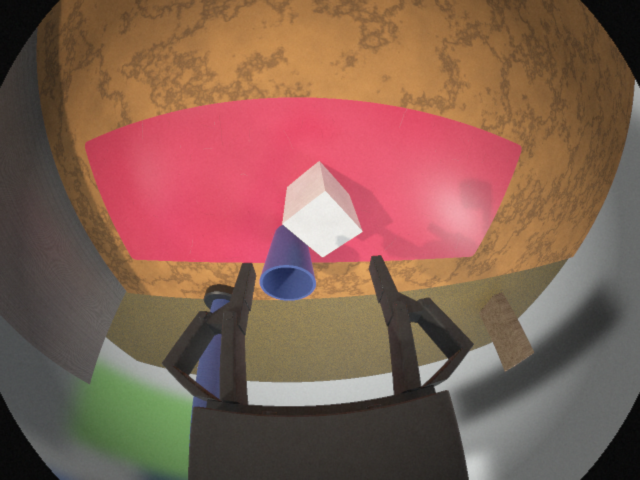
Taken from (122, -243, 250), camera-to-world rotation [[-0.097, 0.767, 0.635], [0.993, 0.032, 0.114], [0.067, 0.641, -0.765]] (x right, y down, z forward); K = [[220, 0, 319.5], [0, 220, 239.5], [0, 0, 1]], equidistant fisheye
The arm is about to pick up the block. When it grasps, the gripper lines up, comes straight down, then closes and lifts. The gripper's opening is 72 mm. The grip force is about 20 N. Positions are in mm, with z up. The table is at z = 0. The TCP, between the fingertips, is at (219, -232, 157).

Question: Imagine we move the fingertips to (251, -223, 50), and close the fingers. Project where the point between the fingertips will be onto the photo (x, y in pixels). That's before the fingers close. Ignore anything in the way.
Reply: (315, 213)

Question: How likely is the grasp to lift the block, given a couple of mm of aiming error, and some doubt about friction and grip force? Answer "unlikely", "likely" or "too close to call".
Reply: unlikely

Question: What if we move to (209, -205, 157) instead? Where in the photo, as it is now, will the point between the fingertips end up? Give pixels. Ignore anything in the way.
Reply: (358, 255)

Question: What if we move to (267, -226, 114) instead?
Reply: (313, 267)

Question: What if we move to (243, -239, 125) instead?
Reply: (299, 257)

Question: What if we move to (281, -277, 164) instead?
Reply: (252, 322)
